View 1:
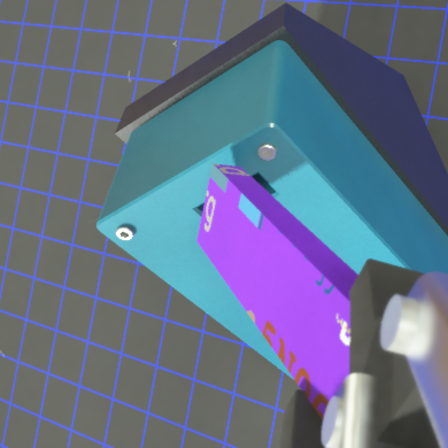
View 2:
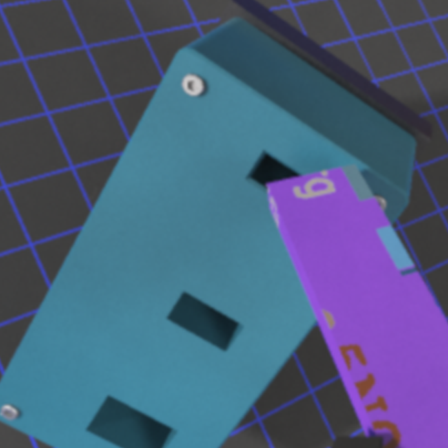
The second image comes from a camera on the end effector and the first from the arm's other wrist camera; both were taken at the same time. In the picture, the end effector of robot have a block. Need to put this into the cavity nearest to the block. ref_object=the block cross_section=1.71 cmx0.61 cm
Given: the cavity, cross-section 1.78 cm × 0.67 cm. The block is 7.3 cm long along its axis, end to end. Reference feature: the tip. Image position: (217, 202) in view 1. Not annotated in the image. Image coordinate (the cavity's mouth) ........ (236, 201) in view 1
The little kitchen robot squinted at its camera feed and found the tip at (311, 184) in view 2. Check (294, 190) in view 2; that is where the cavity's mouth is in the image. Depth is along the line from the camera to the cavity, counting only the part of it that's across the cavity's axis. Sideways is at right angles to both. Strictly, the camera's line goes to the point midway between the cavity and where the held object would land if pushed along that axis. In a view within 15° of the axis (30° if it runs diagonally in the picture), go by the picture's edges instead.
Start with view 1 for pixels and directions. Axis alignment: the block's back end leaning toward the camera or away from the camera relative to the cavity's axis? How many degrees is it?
Toward, 25°
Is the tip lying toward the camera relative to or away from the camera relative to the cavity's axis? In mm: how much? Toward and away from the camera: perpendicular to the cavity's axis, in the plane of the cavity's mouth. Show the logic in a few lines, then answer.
View 1: tip at (217, 202), cavity at (236, 201)
View 2: tip at (311, 184), cavity at (294, 190)
Let g be the gap along the axis, d the offset away from view 1's camera, and s the offset to the right in view 1
s ≈ -3.9 mm
In view 1 it looks 0.8 mm out along the axis: 0.68 g + 0.73 d + 0.01 s = 0.8
In view 2 it looks 2.2 mm across the axis (right is positive): -0.81 d + 0.59 s = 2.2
Solving: g = 7.2 mm, d = -5.6 mm
=> Toward, 5.6 mm
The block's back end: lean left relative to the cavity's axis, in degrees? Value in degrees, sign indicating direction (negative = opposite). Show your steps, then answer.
Tip at (217, 202)
50 mm back along its center line: (316, 316)
If it were straight, that would be at (175, 421)
The difference has a component of 118.2 px right
At about 6.6 px/mm, that's 118.2 / 6.6 = 17.9 mm
Its back end leans asin(17.9 / 50) = 21° that way, so its tip points left
=> -21
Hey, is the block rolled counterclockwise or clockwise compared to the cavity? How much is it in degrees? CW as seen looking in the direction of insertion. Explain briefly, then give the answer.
Across its tip, its midline runs from (210, 237) to (225, 167)
Matched to the cavity, that would run from (190, 229) to (244, 176)
So it's rolled about 35° counterclockwise
=> Counterclockwise, 35°
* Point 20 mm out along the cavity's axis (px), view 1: (225, 268)
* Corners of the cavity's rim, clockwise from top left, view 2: (265, 153), (340, 202), (323, 226), (248, 178)
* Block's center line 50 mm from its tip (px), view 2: (417, 395)
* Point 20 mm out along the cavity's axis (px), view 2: (272, 234)
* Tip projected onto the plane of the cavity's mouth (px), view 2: (318, 170)
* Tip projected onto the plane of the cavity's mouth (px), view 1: (221, 180)
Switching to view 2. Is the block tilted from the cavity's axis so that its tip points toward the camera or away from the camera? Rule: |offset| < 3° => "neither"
Toward
